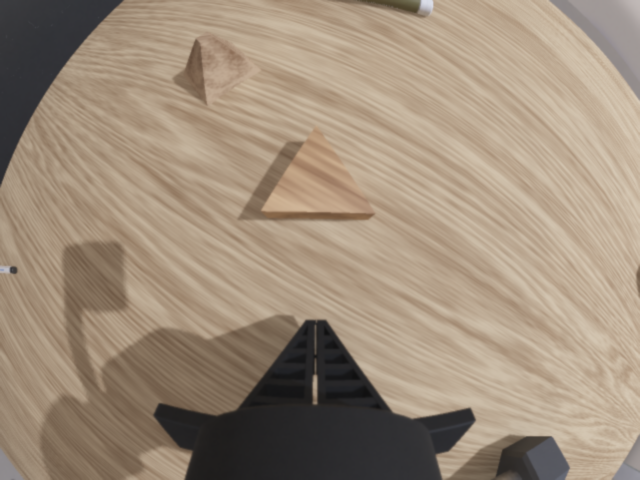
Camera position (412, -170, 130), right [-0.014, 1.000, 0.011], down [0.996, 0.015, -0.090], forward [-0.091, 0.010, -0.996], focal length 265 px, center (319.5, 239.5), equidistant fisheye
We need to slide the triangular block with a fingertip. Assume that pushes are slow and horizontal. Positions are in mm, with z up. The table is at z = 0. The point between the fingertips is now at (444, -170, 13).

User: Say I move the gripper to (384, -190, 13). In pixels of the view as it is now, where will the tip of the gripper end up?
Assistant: (274, 199)

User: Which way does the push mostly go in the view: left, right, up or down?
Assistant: up

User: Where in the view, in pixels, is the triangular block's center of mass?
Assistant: (317, 186)

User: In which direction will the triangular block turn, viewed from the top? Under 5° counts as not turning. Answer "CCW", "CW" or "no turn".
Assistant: CW
